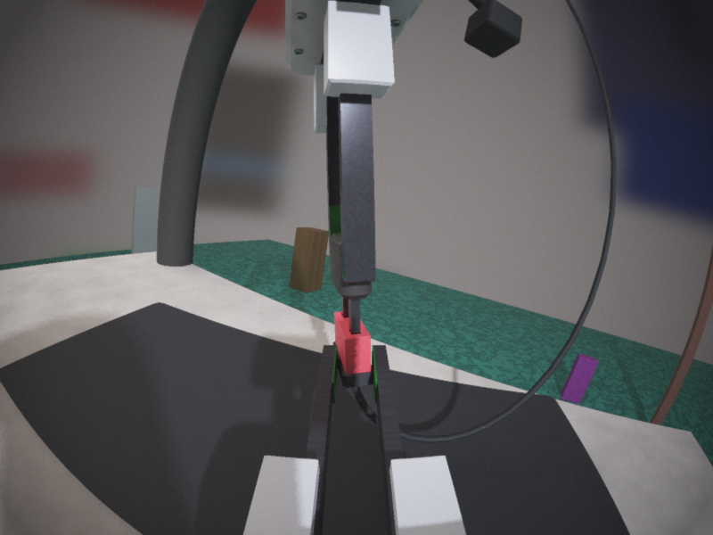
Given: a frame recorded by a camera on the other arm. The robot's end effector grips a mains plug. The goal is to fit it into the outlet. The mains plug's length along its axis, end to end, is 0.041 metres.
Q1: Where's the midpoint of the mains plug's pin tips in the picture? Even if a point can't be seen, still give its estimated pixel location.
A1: (350, 322)

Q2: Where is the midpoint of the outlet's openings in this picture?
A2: (350, 322)

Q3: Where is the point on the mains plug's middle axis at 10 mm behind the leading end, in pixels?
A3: (349, 302)

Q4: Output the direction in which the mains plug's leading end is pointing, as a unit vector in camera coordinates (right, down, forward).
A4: [0.02, 0.98, 0.20]

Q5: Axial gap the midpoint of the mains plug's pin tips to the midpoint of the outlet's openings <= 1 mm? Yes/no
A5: yes

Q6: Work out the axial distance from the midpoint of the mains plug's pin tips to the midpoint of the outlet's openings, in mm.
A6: 0

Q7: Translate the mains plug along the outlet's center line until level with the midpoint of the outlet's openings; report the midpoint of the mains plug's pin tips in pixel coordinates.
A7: (350, 322)

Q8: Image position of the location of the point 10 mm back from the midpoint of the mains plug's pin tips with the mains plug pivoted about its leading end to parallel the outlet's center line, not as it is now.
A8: (349, 302)

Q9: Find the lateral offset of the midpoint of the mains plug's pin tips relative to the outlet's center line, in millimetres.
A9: 0
